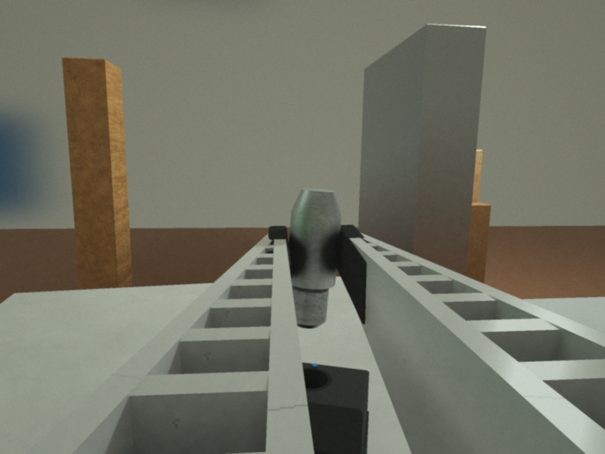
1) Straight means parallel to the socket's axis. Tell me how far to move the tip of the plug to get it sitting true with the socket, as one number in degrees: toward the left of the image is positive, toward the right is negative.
-4°
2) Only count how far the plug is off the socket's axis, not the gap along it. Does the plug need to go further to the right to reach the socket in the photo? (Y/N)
Y
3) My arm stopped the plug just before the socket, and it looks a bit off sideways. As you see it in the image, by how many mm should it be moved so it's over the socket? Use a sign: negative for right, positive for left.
-1.2 mm
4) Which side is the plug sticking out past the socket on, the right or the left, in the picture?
left
